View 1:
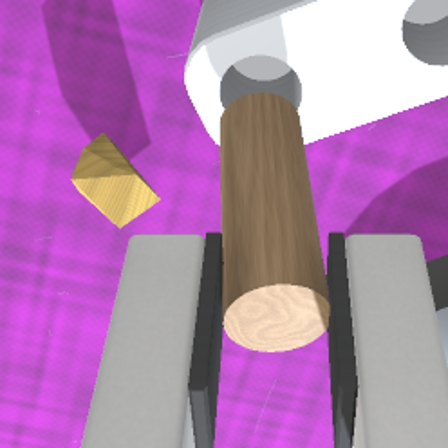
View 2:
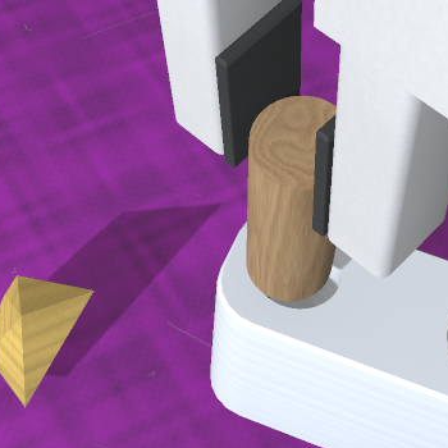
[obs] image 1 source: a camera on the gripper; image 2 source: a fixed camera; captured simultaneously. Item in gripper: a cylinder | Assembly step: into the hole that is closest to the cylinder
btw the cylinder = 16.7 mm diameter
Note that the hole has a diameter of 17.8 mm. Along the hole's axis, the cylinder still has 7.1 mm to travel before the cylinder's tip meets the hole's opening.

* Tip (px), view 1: (259, 124)
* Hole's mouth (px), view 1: (260, 92)
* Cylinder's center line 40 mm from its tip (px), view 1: (275, 288)
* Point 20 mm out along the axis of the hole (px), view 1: (257, 143)
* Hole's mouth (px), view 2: (297, 271)
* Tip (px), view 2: (289, 261)
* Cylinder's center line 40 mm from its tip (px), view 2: (300, 160)
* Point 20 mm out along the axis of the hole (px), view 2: (308, 211)
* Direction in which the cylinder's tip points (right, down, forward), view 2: [0.02, 0.37, 0.93]
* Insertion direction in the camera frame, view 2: [-0.04, 0.53, 0.85]
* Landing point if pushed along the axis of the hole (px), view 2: (285, 281)
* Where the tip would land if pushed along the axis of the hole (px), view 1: (260, 107)
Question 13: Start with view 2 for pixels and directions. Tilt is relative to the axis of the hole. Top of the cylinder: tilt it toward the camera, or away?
Away
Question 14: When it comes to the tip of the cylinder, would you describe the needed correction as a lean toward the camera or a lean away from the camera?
Toward
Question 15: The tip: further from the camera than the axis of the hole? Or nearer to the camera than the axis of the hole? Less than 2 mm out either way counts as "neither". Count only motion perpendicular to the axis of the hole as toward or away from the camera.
Nearer
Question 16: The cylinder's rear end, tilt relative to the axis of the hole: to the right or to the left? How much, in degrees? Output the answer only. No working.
Left, 1°
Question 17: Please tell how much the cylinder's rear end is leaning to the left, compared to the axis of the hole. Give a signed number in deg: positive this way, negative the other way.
+1
